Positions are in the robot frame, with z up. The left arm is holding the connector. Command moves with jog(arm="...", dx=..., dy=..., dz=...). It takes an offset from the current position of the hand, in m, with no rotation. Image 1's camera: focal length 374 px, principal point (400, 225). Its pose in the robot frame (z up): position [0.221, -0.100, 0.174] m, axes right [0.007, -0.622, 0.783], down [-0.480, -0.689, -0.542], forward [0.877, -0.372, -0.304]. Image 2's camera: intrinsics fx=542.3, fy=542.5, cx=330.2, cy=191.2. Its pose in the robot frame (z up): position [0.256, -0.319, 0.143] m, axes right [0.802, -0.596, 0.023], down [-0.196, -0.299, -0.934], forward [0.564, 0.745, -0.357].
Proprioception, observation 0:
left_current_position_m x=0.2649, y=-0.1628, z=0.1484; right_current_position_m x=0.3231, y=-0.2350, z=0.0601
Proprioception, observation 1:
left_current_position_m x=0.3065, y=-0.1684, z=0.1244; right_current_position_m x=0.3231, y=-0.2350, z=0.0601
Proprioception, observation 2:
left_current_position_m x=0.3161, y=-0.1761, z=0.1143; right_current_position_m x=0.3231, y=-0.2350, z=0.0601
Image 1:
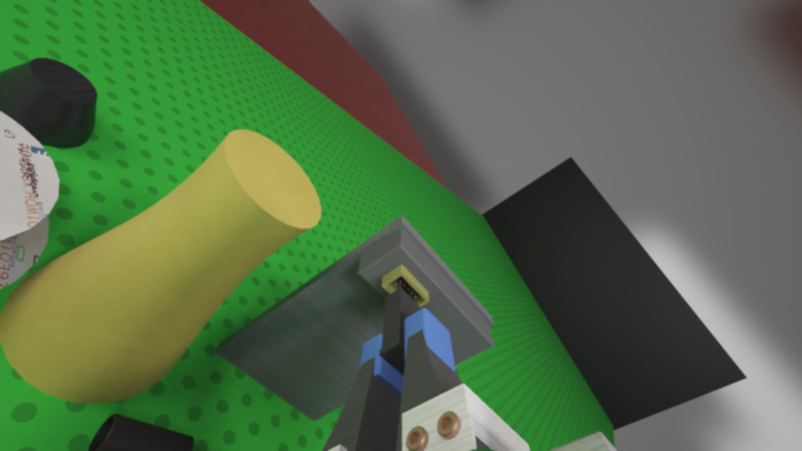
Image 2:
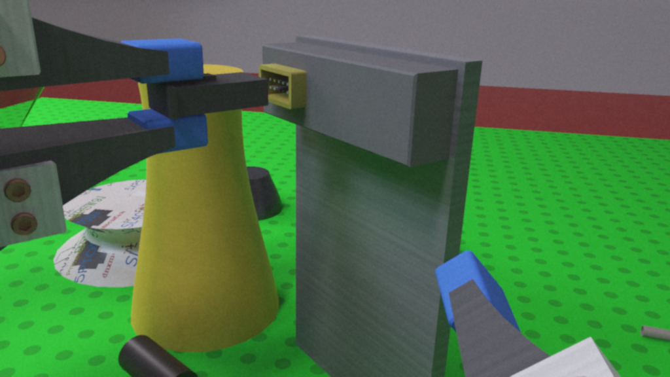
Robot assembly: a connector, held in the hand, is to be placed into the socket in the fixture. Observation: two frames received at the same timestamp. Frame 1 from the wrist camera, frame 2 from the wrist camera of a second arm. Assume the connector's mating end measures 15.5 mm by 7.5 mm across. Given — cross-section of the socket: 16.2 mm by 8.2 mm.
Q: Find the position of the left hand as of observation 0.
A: x=0.2649, y=-0.1628, z=0.1484
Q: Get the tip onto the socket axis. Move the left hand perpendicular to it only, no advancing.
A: jog(arm="left", dx=0.0000, dy=-0.0001, dz=0.0000)
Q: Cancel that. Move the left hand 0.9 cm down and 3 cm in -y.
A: jog(arm="left", dx=0.0000, dy=-0.0300, dz=-0.0090)
